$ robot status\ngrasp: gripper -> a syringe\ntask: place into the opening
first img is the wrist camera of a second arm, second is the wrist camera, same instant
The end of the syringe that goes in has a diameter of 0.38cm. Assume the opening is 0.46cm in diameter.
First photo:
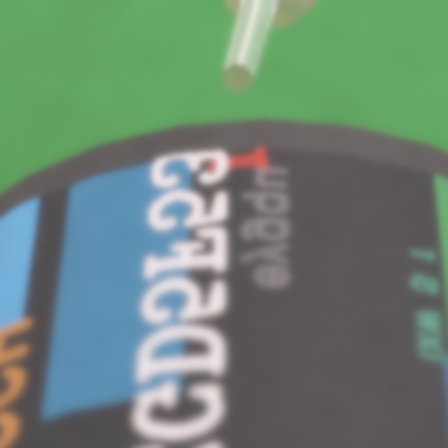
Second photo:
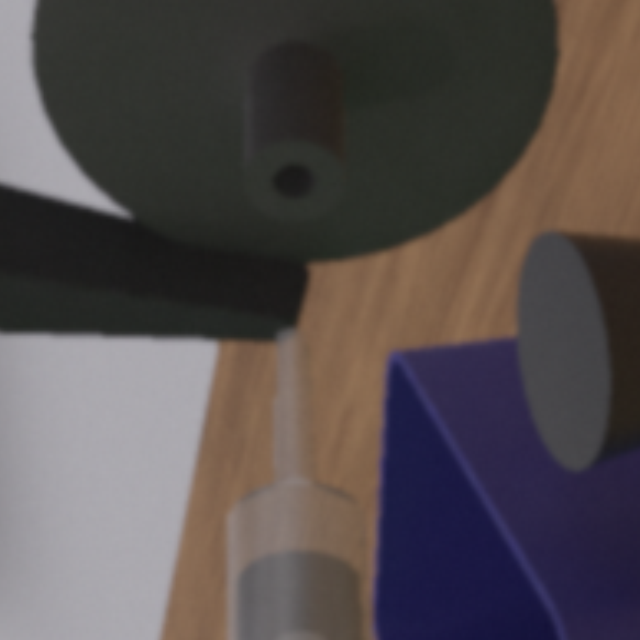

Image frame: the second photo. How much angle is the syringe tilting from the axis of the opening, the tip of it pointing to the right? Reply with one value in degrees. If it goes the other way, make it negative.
-1
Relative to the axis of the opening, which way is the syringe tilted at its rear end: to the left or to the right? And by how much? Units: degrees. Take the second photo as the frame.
Right, 1 degree
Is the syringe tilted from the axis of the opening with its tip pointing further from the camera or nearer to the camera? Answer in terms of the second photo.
Nearer
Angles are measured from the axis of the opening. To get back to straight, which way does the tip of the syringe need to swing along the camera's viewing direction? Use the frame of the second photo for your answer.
Away from the camera
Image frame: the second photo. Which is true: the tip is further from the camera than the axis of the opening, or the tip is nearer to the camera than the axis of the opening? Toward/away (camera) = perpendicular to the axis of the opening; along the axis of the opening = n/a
Nearer
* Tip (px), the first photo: (237, 77)
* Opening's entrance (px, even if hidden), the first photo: (264, 266)
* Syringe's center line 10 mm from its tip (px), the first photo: (252, 24)
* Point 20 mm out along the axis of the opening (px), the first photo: (264, 126)
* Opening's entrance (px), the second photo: (294, 181)
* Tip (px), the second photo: (292, 338)
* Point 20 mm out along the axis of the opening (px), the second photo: (293, 308)
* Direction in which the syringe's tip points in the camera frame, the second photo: [-0.02, -0.77, 0.64]
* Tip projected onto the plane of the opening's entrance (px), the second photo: (294, 160)
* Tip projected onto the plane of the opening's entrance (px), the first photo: (234, 262)
